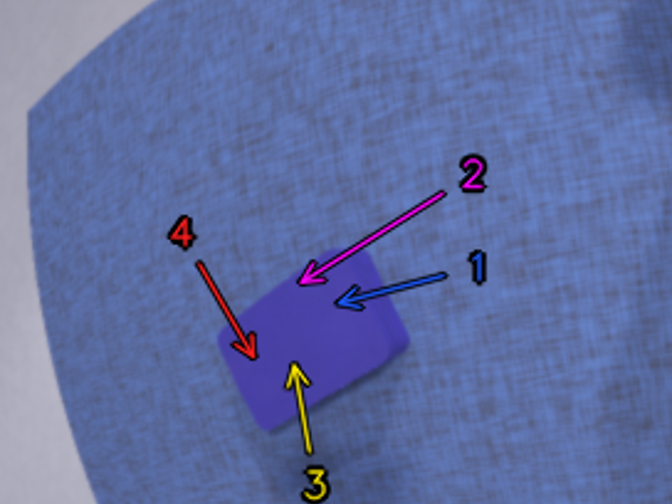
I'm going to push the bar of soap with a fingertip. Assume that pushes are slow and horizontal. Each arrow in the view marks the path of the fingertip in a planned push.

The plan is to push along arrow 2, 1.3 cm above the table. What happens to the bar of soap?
It slides, and turns counterclockwise by about 25° (seen from above).
